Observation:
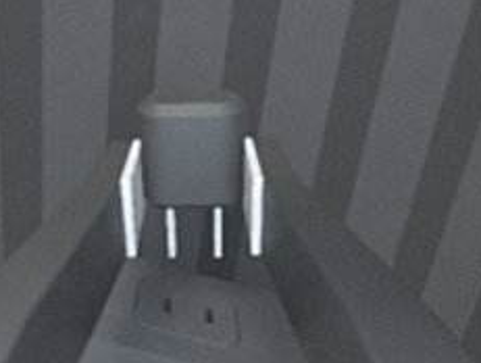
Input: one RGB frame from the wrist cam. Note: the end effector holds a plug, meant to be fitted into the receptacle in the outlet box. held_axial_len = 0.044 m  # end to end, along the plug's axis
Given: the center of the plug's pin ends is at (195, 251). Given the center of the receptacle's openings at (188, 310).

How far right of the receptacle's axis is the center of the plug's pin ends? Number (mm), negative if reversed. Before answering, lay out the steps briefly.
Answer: Tip at (195, 251), receptacle at (188, 310)
Gap along the axis ≈ 17.6 mm
Pushed straight in, it lands at (177, 301)
Its miss has a component of 12.5 px left
Scale that way ≈ 3.43 px/mm
Offset = 12.5 / 3.43 = 3.6 mm
Final answer: -3.6
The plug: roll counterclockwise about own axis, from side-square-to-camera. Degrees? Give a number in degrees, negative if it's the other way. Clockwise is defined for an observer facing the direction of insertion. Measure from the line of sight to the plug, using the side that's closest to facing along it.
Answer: -1
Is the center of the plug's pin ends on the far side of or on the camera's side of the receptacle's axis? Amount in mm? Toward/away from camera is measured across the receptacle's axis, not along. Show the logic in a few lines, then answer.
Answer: Tip at (195, 251), receptacle at (188, 310)
Gap along the axis ≈ 17.6 mm
Pushed straight in, it lands at (177, 301)
Its miss has a component of 4.2 px away from the camera
Scale that way ≈ 1.95 px/mm
Offset = 4.2 / 1.95 = 2.2 mm
Final answer: far side, 2.2 mm
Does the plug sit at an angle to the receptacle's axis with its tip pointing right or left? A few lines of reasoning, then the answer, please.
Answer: Tip at (195, 251)
30 mm back along its center line: (192, 151)
If it were straight, that would be at (229, 155)
The difference has a component of 35.9 px left
At about 3.85 px/mm, that's 35.9 / 3.85 = 9.3 mm
Its rear end leans asin(9.3 / 30) = 18° that way, so its tip points right
Final answer: right
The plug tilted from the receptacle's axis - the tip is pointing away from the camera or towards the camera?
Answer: away
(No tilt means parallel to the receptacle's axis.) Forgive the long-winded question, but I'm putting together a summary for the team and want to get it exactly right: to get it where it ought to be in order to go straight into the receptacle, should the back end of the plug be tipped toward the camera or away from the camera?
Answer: Away
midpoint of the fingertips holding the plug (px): (193, 172)
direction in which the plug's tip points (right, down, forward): [0.03, 0.91, 0.42]
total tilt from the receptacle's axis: 18°
